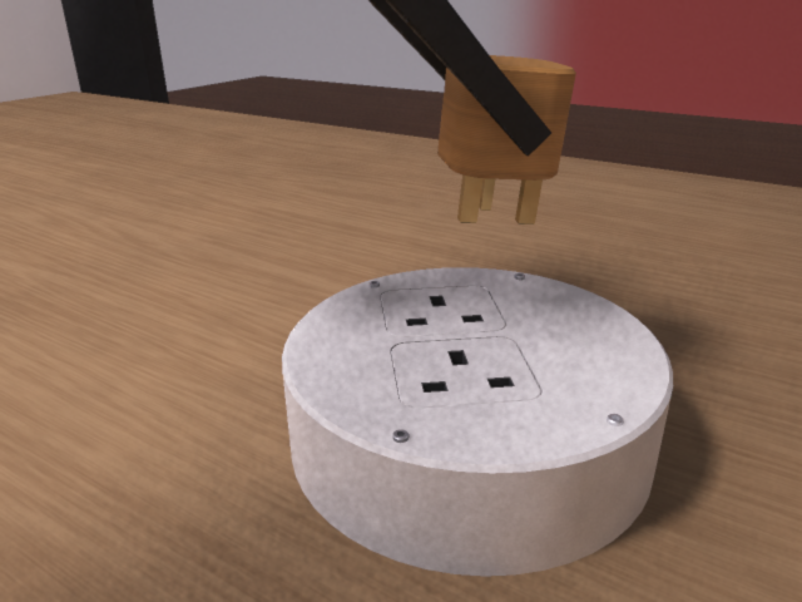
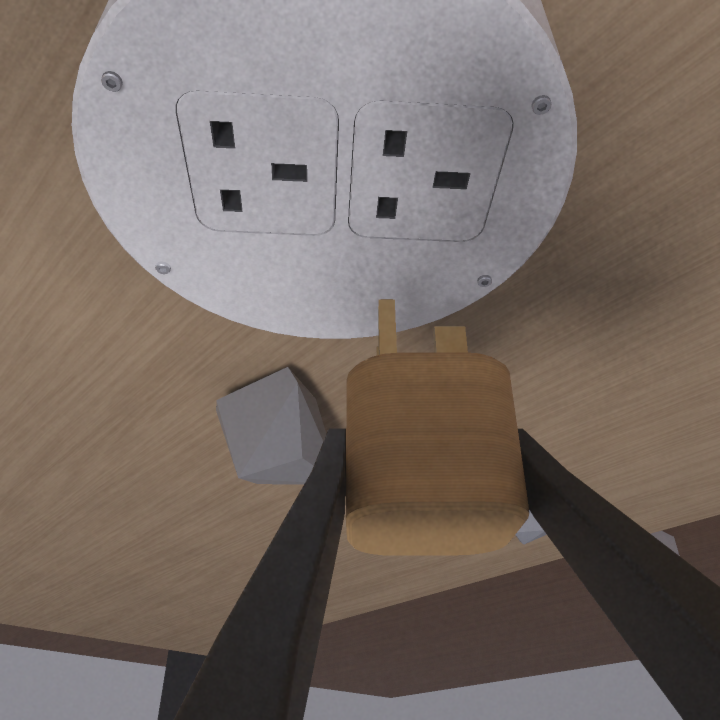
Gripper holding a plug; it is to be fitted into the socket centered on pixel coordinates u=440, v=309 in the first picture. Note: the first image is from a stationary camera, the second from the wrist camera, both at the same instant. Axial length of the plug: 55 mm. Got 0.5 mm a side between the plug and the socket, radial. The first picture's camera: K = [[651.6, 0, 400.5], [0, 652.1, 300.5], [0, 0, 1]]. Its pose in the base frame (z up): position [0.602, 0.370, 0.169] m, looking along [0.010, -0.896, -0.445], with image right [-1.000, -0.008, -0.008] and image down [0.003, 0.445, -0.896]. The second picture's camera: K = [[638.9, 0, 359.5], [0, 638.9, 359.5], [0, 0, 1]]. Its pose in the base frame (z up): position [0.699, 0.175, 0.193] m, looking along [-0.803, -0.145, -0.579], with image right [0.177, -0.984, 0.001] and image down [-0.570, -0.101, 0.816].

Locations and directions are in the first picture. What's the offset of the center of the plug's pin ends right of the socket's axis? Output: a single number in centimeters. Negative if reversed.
1.7
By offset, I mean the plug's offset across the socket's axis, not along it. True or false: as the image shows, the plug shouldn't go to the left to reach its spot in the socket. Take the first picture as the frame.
False
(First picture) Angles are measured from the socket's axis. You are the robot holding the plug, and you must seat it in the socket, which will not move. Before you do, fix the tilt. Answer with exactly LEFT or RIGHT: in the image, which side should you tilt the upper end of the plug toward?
LEFT
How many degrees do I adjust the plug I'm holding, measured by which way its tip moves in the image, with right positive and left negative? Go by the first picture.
5°
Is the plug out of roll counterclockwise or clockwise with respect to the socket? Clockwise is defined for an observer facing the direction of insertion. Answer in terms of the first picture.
counterclockwise
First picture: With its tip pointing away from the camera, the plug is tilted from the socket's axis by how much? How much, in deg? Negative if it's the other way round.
-2
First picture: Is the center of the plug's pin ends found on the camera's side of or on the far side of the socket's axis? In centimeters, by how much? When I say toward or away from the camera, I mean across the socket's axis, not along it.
0.3 cm to the far side
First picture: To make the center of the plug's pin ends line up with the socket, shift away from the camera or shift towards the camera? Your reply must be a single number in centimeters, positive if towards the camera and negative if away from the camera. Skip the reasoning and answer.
0.3
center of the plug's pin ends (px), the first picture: [488, 214]
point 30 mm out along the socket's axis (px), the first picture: [442, 239]
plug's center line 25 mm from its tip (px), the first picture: [498, 147]
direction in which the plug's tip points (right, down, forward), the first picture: [-0.08, 0.90, 0.43]
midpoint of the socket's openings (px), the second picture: [424, 179]
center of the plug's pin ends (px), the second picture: [420, 329]
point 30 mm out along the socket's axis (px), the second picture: [431, 256]
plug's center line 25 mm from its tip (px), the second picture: [425, 414]
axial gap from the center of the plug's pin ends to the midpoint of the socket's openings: 4.0 cm
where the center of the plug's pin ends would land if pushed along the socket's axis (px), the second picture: [413, 225]
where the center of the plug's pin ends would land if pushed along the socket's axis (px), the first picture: [483, 307]
